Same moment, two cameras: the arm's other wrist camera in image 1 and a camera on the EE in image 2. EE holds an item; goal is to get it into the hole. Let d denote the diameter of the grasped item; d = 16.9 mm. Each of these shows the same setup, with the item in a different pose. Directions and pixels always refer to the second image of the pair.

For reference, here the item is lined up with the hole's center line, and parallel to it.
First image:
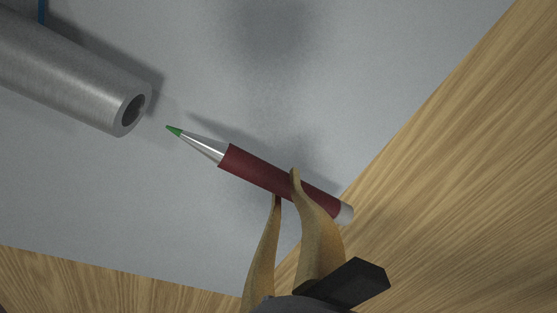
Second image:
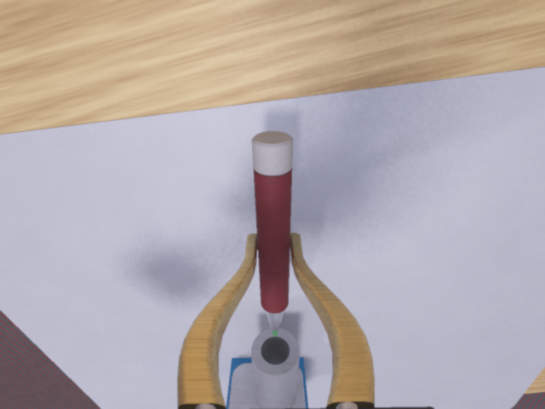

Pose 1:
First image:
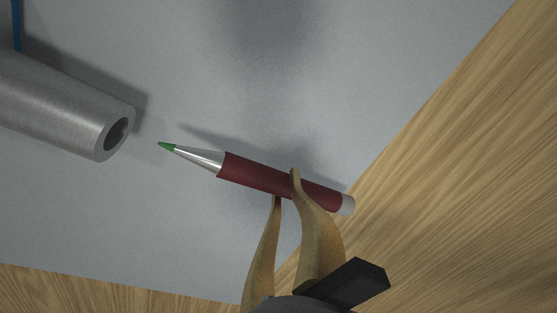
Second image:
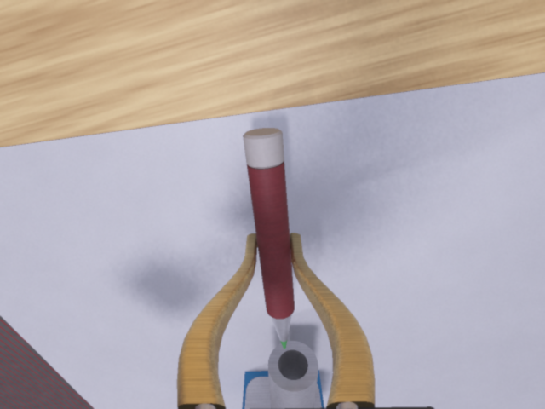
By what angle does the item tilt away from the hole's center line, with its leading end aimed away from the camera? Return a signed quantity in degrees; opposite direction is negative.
-5
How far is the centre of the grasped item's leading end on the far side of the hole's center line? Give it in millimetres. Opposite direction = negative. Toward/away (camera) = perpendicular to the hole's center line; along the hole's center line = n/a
0
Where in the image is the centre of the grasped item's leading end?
(284, 347)
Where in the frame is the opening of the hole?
(293, 364)
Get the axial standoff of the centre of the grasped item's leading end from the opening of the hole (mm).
20 mm

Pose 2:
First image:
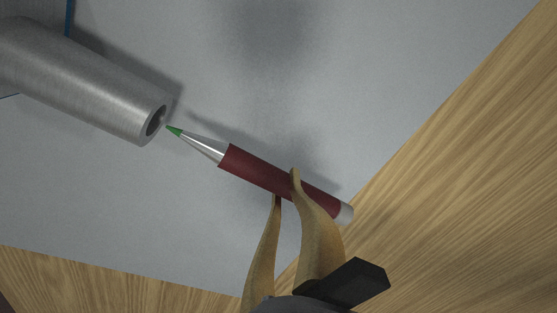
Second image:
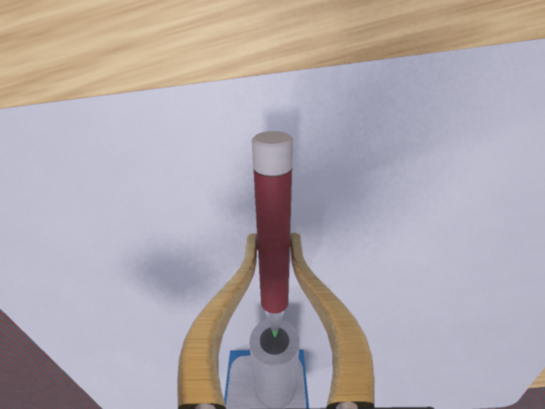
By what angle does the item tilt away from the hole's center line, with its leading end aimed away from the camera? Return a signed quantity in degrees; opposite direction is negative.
0
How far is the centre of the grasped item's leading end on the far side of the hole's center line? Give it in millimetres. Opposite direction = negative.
0
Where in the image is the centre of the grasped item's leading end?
(275, 335)
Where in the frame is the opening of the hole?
(274, 340)
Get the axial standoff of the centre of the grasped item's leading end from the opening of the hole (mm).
6 mm
